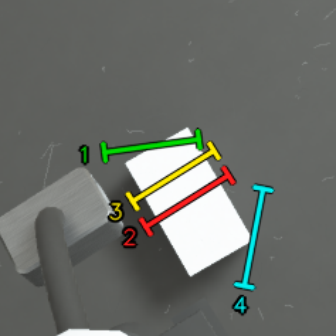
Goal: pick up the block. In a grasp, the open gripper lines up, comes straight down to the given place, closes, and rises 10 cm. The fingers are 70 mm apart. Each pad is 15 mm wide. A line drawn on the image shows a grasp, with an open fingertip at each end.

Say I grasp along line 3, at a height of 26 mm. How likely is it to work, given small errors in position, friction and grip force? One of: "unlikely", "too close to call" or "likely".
likely
